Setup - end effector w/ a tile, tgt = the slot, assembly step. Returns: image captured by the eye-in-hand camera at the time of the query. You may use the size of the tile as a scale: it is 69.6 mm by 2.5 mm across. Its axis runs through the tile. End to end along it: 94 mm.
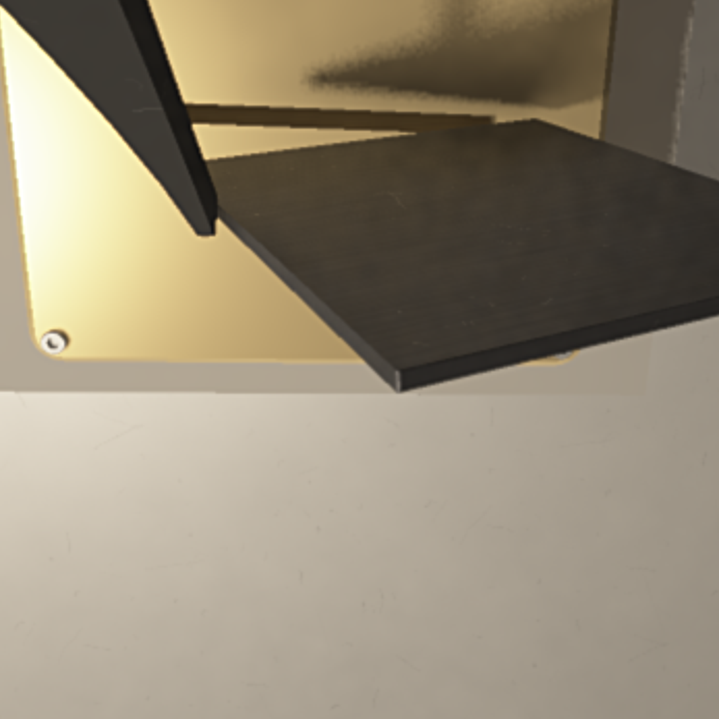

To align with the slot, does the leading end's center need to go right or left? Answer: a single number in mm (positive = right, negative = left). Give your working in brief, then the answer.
Leading end at [369, 145], slot at [318, 118]
Gap along the axis ≈ 21.5 mm
Pushed straight in, it lands at [369, 121]
Its miss has a component of 51.0 px right
Scale that way ≈ 5.06 px/mm
Offset = 51.0 / 5.06 = 10.1 mm
Answer: -10.1
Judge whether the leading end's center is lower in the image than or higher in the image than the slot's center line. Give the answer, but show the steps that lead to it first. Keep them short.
Leading end at [369, 145], slot at [318, 118]
Gap along the axis ≈ 21.5 mm
Pushed straight in, it lands at [369, 121]
Its miss has a component of 4.1 px toward the bottom of the picture
Scale that way ≈ 5.01 px/mm
Offset = 4.1 / 5.01 = 0.8 mm
Answer: lower
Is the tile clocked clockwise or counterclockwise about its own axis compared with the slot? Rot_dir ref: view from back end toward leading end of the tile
counterclockwise
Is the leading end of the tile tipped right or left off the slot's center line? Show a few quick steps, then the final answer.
Leading end at [369, 145]
50 mm back along its center line: [499, 212]
If it were straight, that would be at [370, 226]
The difference has a component of 131.2 px right
At about 7.13 px/mm, that's 131.2 / 7.13 = 18.4 mm
Its back end leans asin(18.4 / 50) = 22° that way, so its leading end points left
Answer: left
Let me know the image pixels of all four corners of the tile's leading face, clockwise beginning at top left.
[177, 162], [533, 118], [533, 130], [179, 177]
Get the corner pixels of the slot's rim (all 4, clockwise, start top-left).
[131, 100], [496, 115], [494, 135], [132, 121]
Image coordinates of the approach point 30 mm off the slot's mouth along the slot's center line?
[310, 153]
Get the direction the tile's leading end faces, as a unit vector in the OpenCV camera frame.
[-0.48, -0.33, 0.81]
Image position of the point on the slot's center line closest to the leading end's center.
[312, 142]
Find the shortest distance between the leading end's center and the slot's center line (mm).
10.1 mm
